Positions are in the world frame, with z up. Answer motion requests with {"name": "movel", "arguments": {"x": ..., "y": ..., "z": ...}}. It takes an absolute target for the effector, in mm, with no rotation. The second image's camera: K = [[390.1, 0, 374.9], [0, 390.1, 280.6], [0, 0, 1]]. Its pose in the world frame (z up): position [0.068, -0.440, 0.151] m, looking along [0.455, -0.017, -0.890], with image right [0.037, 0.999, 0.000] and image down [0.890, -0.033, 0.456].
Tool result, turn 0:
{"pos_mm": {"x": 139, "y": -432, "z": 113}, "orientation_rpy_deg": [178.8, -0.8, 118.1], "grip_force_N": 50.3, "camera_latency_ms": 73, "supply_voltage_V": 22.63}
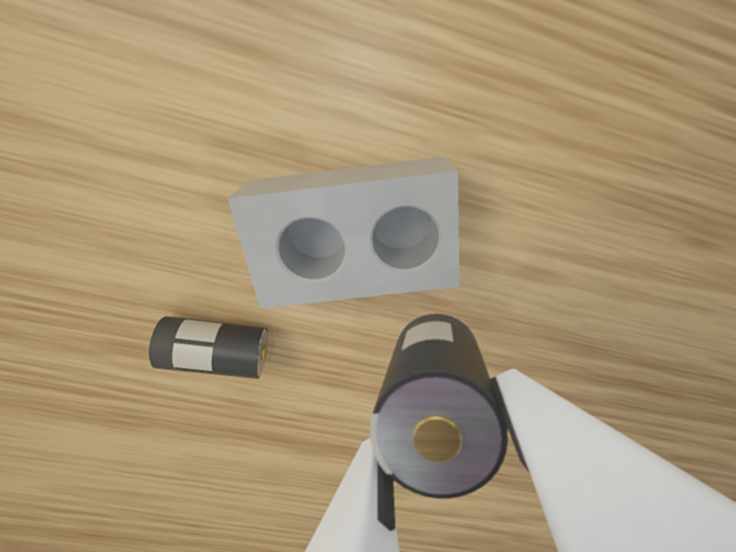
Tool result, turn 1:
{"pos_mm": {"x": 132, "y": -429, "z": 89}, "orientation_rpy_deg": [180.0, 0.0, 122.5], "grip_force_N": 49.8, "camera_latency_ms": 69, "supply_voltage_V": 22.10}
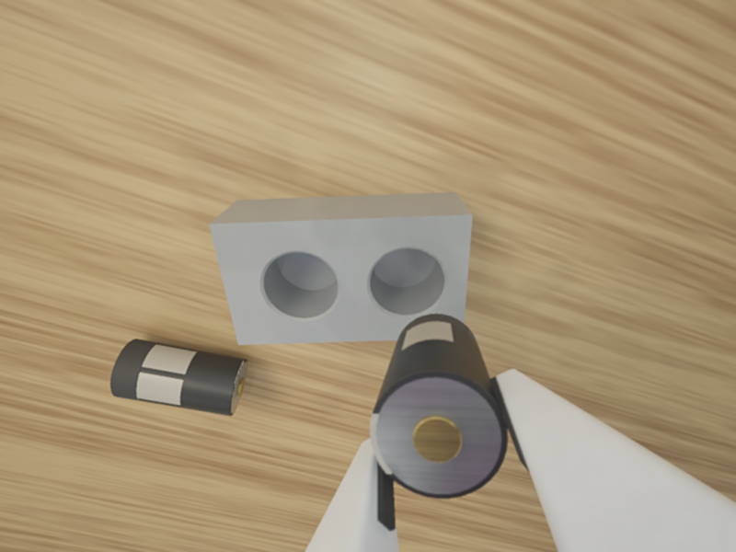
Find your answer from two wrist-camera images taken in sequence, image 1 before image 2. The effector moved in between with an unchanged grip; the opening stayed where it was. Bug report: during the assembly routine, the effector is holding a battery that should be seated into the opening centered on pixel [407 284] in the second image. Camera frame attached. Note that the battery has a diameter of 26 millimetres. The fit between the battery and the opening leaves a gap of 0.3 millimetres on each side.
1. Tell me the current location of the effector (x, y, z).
{"x": 132, "y": -429, "z": 89}

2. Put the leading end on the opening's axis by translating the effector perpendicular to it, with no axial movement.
{"name": "movel", "arguments": {"x": 119, "y": -437, "z": 89}}

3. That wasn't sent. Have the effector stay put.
{"name": "movel", "arguments": {"x": 132, "y": -429, "z": 89}}

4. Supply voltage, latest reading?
22.10 V
